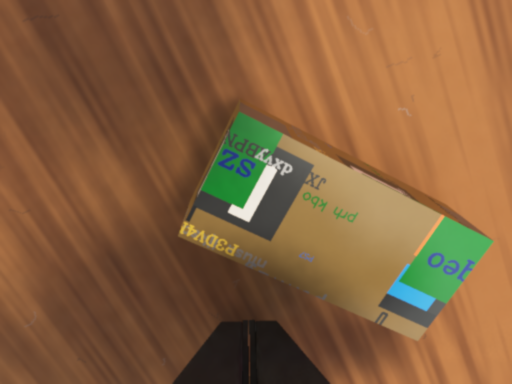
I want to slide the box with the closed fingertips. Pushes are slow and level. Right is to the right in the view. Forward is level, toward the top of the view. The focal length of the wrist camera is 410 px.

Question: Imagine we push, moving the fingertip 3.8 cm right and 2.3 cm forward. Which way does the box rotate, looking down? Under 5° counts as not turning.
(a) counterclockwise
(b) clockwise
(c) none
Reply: a

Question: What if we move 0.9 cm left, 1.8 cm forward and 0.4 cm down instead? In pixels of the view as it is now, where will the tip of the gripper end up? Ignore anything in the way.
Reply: (214, 269)

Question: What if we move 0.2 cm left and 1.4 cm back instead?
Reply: (243, 373)
